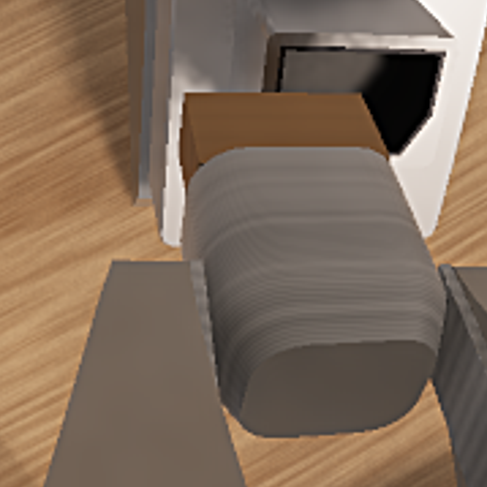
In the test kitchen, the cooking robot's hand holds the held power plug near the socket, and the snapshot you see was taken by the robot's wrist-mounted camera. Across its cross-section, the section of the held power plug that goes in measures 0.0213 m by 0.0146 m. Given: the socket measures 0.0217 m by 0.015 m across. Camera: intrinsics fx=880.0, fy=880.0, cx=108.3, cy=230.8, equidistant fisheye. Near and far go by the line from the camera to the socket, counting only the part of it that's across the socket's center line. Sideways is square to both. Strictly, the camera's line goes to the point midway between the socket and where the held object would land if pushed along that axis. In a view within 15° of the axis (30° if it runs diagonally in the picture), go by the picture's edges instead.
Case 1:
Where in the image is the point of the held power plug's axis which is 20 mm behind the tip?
(301, 260)
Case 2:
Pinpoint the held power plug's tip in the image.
(265, 140)
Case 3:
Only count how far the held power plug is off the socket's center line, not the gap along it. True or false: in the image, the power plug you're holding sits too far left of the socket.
True
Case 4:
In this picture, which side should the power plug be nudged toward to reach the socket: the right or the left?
It should be nudged toward the right.
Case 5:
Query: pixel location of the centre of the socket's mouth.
(357, 103)
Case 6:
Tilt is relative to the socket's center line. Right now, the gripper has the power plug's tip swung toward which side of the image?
Right
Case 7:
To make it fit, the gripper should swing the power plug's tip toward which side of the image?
Left
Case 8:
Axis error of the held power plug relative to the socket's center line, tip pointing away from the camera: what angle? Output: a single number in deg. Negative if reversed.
-7
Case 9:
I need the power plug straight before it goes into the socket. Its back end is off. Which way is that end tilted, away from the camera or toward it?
Away from the camera.
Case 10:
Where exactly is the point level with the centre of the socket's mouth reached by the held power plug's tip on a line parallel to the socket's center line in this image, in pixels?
(250, 104)
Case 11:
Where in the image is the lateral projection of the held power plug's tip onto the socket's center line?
(378, 138)
